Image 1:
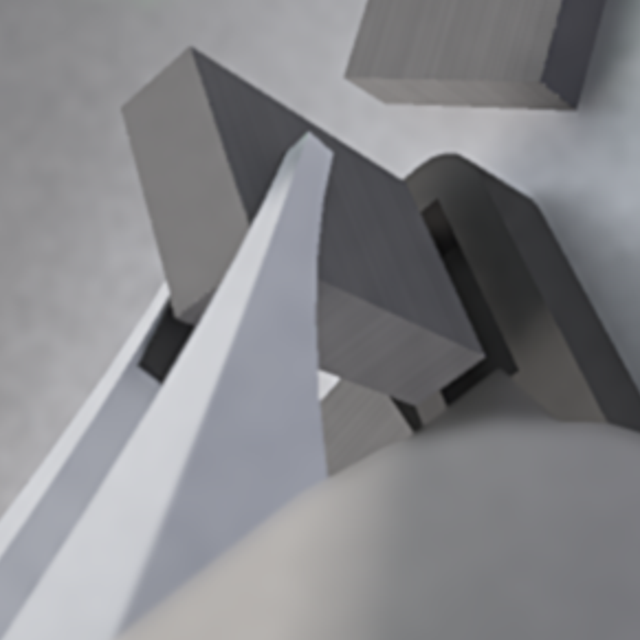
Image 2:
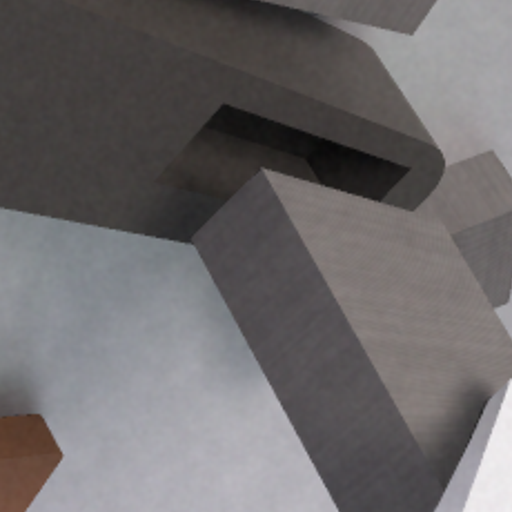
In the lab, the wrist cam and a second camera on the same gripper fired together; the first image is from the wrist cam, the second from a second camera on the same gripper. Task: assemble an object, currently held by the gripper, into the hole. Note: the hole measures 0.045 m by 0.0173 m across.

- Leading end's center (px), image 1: (411, 288)
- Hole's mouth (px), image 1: (444, 304)
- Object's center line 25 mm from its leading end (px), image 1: (329, 247)
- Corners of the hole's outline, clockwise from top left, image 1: (378, 246), (437, 197), (519, 370), (452, 420)
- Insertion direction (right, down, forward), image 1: [0.55, 0.31, 0.77]
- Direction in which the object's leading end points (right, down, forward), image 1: [0.52, 0.34, 0.78]
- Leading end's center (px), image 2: (327, 227)
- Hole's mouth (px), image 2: (294, 174)
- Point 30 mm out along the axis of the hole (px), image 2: (384, 316)
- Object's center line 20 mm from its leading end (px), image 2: (383, 327)
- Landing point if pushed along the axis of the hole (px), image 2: (294, 175)
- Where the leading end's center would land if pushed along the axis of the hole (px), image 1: (445, 303)
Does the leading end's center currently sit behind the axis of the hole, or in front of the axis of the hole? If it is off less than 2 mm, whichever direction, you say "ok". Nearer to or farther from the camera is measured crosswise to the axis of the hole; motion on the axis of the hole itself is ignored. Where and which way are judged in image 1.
ok
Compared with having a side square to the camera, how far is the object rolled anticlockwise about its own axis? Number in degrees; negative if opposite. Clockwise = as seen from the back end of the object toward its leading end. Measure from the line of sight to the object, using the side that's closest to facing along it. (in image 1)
-33
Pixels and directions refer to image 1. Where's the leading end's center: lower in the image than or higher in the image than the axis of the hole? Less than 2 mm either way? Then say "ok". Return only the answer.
ok
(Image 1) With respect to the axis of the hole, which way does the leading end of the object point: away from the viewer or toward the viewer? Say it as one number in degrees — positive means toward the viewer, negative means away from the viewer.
-1
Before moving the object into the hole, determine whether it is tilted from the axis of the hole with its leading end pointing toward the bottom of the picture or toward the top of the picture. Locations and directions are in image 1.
Down
